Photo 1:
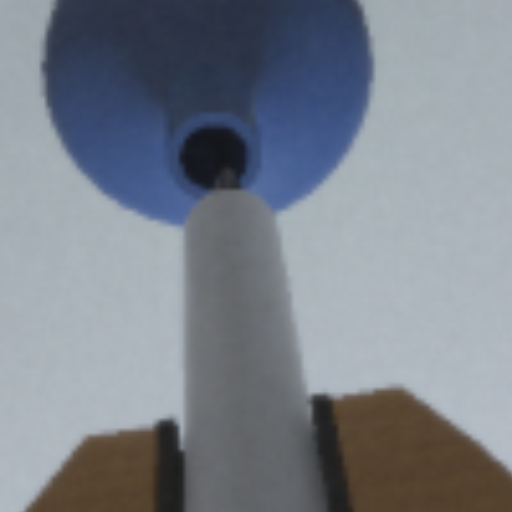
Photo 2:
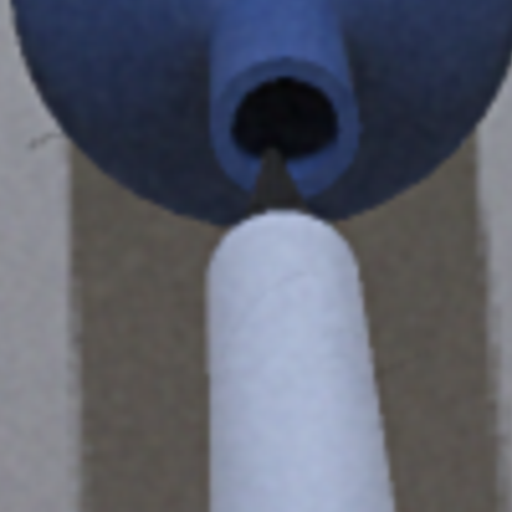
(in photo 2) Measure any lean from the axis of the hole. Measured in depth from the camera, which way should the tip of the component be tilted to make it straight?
Away from the camera
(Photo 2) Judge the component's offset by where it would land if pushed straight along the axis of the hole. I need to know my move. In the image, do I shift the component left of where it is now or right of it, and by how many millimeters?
Right of it, 1.0 mm
